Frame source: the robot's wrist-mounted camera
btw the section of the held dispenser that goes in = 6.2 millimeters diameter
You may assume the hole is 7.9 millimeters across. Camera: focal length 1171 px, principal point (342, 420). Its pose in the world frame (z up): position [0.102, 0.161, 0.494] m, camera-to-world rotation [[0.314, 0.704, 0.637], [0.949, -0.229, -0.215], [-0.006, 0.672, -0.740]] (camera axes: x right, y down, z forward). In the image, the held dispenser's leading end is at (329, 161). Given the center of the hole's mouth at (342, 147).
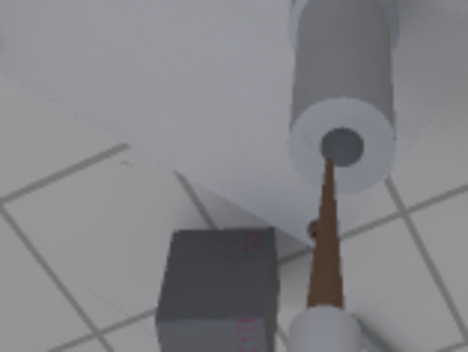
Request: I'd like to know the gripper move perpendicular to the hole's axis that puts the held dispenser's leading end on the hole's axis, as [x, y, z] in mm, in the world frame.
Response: [1.8, 1.7, 0.0]
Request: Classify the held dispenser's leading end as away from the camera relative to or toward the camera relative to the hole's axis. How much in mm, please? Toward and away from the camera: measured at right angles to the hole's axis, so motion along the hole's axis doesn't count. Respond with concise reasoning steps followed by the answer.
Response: Tip at (329, 161), hole at (342, 147)
Gap along the axis ≈ 6.8 mm
Pushed straight in, it lands at (330, 141)
Its miss has a component of 5.7 px toward the camera
Scale that way ≈ 5.06 px/mm
Offset = 5.7 / 5.06 = 1.1 mm
So: 1.1 mm toward
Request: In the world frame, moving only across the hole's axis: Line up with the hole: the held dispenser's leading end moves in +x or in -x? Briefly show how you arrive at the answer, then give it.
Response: Move right ≈ 2.2 mm, along [0.34, 0.94, 0.00]
Move away from the camera ≈ 1.1 mm, along [0.94, -0.34, 0.00]
x: 2.2 × 0.34 + 1.1 × 0.94 = 1.8 mm
So: +x
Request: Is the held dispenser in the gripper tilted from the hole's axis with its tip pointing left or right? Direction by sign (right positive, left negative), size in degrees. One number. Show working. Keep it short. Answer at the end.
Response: Tip at (329, 161)
30 mm back along its center line: (326, 260)
If it were straight, that would be at (326, 260)
The difference has a component of 0.0 px right
At about 6.49 px/mm, that's 0.0 / 6.49 = 0.0 mm
Its rear end leans asin(0.0 / 30) = 0° that way
So: 0
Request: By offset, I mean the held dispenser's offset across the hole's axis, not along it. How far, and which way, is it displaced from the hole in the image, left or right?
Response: 2.2 mm left
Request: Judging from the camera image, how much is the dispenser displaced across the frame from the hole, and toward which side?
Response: 2.2 mm toward the left
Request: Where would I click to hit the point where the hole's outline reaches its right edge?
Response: (364, 148)
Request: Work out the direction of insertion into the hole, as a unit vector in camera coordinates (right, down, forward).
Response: [0.01, -0.67, 0.74]
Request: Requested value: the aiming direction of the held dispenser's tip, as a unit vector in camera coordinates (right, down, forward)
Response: [0.01, -0.67, 0.74]
